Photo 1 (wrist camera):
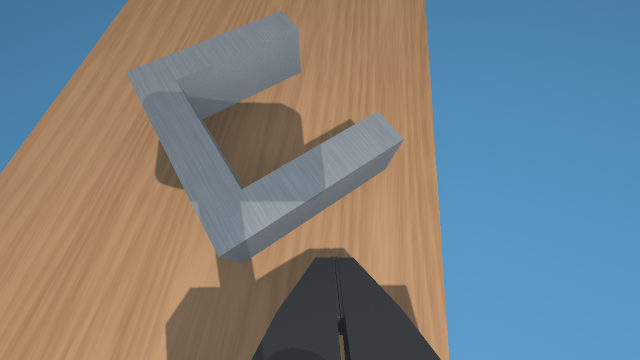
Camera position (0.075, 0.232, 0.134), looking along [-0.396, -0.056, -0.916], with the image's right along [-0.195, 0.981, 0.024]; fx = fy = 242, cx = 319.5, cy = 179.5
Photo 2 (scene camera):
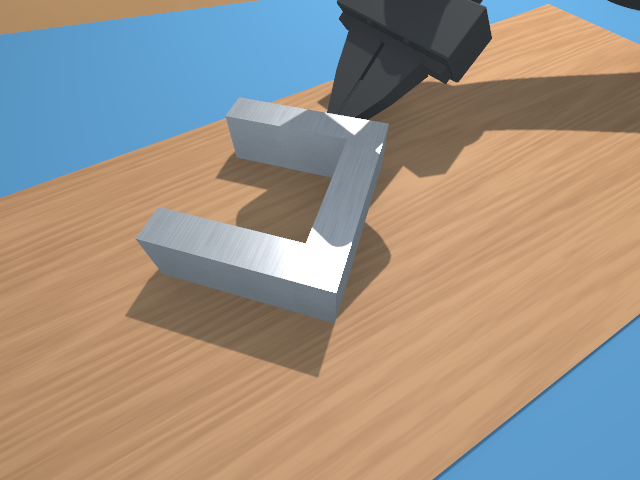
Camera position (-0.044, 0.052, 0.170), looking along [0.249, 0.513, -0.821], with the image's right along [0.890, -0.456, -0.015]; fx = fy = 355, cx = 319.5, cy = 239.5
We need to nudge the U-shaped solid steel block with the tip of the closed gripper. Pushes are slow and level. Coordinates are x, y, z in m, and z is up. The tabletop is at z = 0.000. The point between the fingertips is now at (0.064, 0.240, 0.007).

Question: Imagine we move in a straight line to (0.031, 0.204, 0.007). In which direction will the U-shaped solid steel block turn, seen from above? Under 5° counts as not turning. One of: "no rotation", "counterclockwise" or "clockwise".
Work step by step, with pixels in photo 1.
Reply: The push goes from (333, 264) to (281, 190).
In photo 1, it goes mostly up.
The center of mass is at (246, 132). Projected to the push's height, it's at (251, 141).
The push's line passes through the center of mass.
Pushing up, through the center of mass, slides it with almost no turn.
Answer: no rotation

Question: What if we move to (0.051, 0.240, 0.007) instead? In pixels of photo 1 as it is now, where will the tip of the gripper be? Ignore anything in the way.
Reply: (338, 238)

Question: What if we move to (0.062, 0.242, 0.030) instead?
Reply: (344, 256)
